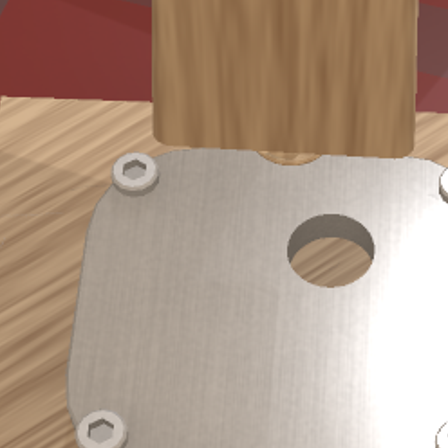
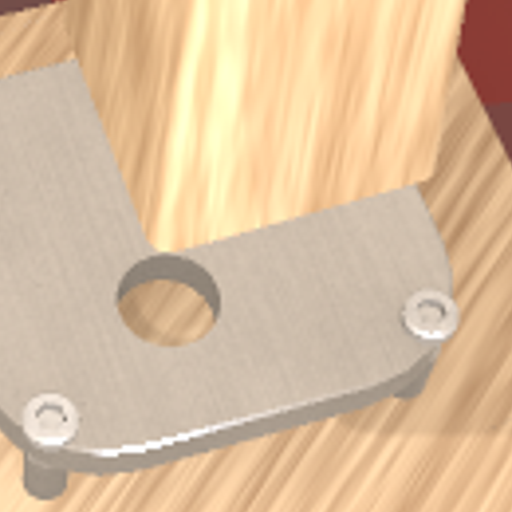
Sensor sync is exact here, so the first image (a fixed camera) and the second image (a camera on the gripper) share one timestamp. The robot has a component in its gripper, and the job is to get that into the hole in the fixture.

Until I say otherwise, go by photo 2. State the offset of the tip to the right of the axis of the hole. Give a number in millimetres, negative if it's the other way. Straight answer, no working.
3.7
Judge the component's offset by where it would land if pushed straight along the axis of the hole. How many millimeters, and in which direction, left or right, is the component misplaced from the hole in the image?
3.7 mm, right
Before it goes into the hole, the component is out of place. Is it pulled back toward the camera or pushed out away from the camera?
Pushed out
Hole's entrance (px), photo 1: (331, 250)
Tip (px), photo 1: (290, 133)
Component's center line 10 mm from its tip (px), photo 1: (290, 78)
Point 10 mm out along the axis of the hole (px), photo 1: (329, 207)
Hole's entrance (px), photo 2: (168, 300)
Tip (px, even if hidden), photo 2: (232, 170)
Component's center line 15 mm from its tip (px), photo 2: (246, 89)
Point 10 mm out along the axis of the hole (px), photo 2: (177, 254)
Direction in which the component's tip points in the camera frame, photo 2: [0.03, 0.45, 0.89]
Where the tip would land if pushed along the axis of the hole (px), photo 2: (206, 291)
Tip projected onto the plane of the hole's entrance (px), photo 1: (298, 248)
